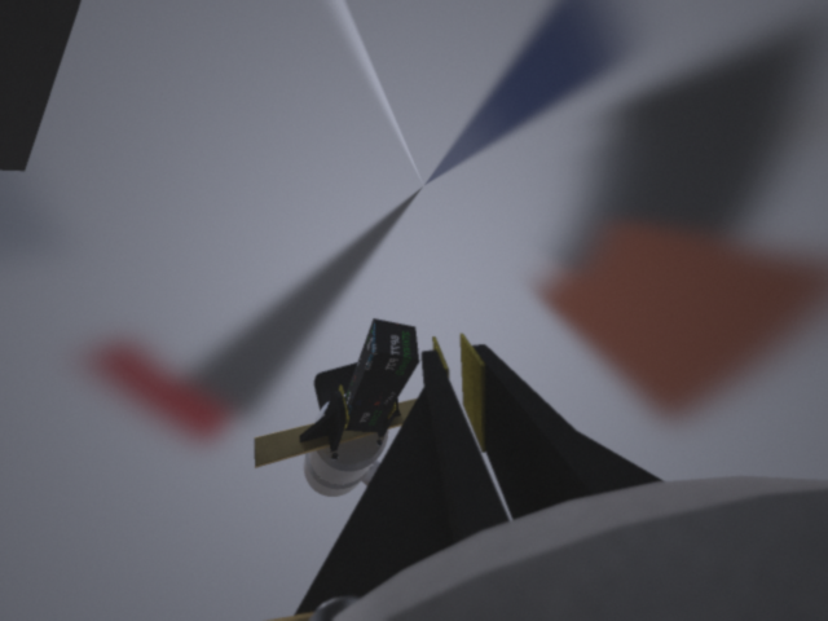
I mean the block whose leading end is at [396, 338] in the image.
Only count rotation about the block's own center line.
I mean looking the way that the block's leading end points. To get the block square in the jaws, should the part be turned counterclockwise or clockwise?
clockwise
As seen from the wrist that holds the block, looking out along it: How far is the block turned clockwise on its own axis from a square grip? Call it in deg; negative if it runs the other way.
-19
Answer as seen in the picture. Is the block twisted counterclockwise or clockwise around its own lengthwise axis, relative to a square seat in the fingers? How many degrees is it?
clockwise, 19°
